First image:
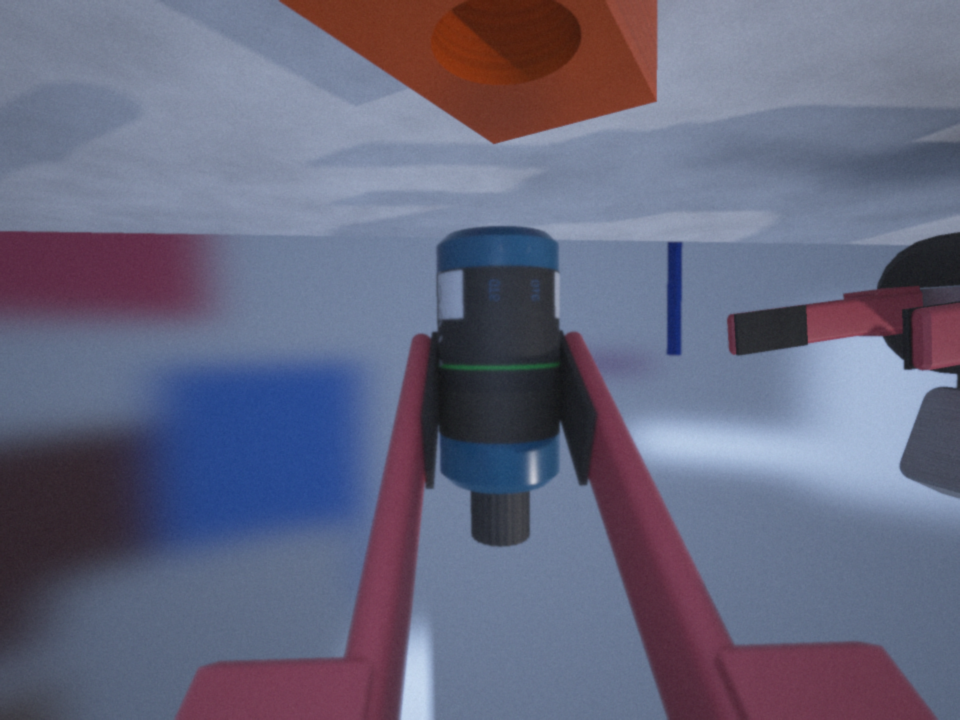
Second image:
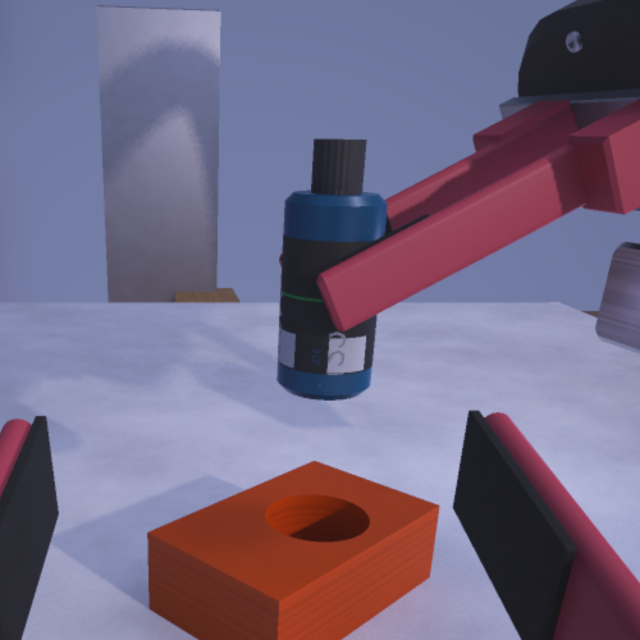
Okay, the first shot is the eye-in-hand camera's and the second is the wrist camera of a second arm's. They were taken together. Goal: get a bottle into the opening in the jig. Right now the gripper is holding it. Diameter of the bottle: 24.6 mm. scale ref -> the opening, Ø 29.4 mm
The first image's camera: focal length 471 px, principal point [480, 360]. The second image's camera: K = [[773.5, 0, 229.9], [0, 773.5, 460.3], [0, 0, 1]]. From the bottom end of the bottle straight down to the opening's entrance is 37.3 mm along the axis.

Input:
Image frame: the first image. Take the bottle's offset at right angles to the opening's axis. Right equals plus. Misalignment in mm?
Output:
-2.1 mm

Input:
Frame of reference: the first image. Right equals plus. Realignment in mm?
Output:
2.1 mm

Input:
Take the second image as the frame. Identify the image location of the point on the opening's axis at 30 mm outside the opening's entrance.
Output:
[324, 416]

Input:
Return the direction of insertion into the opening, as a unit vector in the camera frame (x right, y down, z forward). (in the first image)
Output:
[-0.01, -1.00, -0.05]

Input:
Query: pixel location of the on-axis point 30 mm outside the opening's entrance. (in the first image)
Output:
[507, 200]

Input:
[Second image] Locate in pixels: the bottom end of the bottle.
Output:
[322, 388]

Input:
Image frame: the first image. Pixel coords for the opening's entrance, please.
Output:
[505, 45]

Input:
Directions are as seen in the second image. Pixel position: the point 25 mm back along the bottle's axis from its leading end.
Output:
[329, 293]

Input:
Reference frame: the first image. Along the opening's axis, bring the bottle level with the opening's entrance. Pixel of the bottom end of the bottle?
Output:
[495, 46]

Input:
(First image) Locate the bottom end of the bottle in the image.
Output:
[497, 237]

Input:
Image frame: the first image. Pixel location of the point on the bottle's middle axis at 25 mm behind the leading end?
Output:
[498, 361]

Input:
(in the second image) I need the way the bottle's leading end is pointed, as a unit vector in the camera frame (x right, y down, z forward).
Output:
[-0.02, 0.92, 0.39]

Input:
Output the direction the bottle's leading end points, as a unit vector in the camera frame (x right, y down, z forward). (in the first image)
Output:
[-0.01, -1.00, -0.05]

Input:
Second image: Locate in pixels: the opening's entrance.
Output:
[317, 516]

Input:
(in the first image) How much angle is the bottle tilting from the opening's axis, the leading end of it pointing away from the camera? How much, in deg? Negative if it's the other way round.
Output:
0

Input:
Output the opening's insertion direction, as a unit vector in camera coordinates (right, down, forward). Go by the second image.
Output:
[-0.02, 0.92, 0.39]

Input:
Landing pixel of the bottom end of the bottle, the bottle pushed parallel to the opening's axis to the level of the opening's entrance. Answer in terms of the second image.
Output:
[314, 513]
